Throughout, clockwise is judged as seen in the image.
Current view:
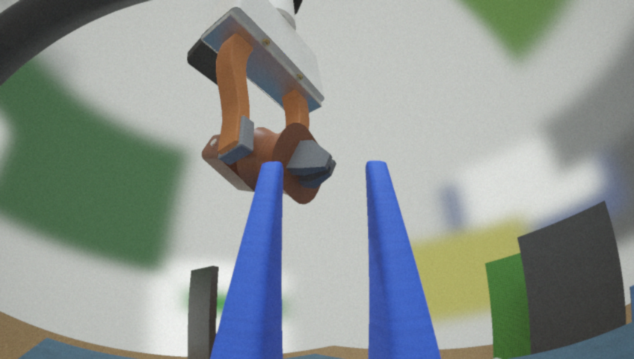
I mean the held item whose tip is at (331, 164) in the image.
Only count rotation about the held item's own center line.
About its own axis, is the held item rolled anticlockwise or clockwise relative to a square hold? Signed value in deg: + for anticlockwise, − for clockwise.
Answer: -14
